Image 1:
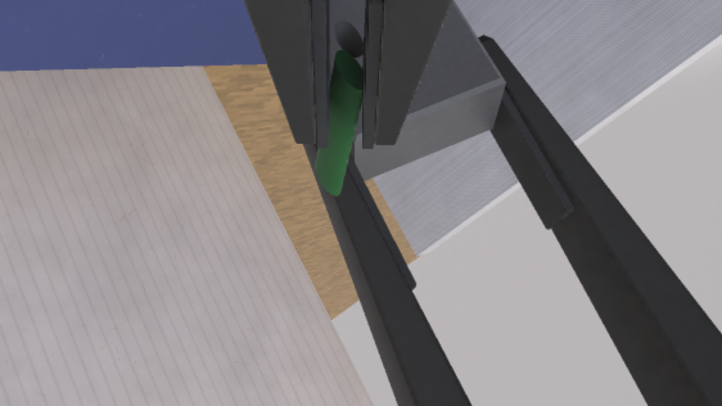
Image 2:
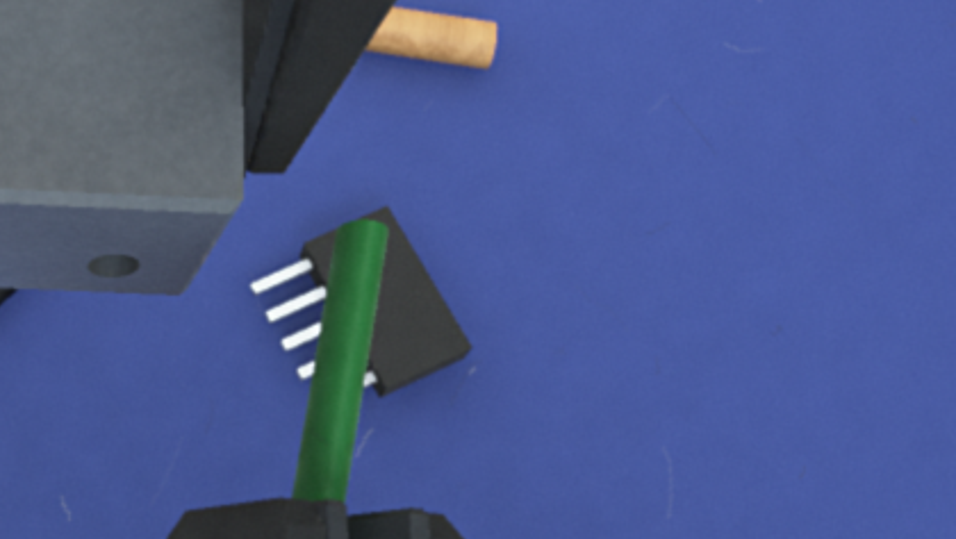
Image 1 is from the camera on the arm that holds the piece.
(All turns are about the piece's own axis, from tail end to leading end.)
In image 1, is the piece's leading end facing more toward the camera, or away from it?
Away
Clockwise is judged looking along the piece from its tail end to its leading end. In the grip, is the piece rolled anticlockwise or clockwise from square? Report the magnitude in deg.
26° anticlockwise
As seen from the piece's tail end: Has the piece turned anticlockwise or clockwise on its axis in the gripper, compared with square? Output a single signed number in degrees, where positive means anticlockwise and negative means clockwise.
26
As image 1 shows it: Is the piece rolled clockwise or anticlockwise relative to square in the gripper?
Anticlockwise
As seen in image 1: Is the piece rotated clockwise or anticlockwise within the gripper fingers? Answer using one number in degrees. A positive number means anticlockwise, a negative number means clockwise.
26
